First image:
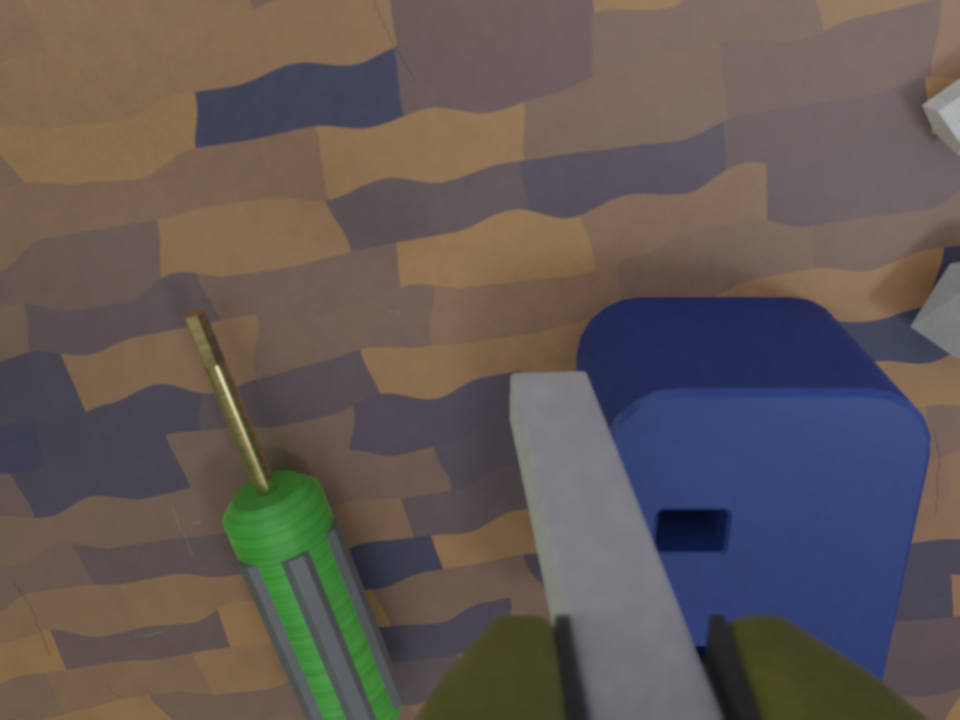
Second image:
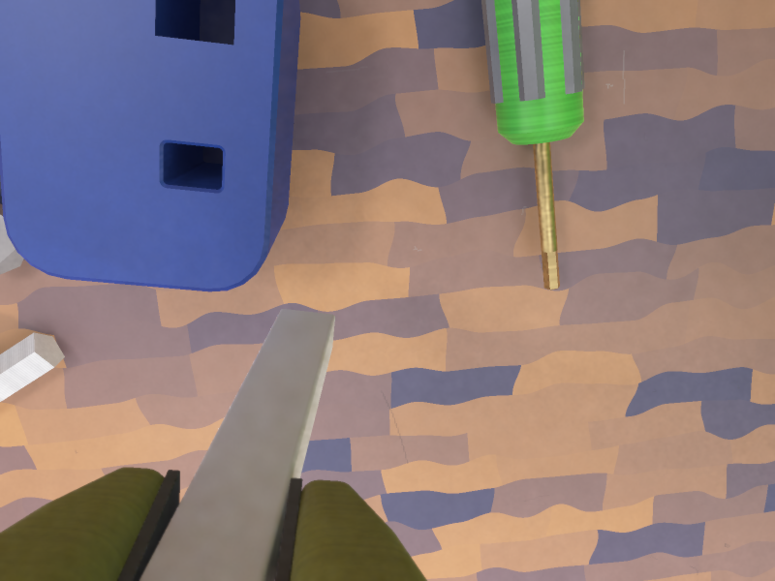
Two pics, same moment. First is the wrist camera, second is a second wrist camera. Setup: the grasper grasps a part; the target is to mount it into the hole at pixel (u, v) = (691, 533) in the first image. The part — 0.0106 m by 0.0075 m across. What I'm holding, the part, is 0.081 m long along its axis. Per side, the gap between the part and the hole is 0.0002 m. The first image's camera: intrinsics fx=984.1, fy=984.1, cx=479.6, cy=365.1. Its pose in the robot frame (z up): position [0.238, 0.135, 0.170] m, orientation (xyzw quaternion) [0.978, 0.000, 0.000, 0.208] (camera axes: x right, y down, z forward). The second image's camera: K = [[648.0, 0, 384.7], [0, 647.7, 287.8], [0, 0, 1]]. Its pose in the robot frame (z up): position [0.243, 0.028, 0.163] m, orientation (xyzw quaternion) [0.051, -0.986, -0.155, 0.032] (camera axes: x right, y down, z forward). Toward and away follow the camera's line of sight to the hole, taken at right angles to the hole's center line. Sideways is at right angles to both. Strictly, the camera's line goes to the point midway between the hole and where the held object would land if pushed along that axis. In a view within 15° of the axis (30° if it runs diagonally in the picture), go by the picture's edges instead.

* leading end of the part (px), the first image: (548, 396)
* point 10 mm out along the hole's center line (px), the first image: (704, 570)
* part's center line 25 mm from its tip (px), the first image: (575, 490)
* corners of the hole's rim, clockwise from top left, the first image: (658, 511), (729, 511), (724, 554), (655, 554)
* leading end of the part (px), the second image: (306, 329)
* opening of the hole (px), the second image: (192, 166)
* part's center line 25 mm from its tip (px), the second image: (284, 387)
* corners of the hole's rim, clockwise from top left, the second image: (162, 142), (222, 148), (221, 190), (162, 184)
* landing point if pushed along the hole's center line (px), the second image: (309, 315)
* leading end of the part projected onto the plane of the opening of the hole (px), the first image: (544, 373)
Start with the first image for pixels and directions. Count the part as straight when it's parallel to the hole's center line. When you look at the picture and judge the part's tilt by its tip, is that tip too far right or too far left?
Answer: The tip is too far left.
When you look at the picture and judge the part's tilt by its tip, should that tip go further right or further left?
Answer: The tip should go further right.
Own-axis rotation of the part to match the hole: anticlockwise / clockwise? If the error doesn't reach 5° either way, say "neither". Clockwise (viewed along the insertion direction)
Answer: neither
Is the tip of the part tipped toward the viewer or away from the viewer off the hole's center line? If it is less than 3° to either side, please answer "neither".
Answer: neither
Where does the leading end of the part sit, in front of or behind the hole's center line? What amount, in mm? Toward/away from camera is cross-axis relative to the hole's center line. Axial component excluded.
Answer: in front, 33 mm
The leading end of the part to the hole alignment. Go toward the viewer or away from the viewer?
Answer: away
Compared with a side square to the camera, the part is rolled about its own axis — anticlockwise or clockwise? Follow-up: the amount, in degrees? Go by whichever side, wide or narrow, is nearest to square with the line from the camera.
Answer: clockwise, 16°
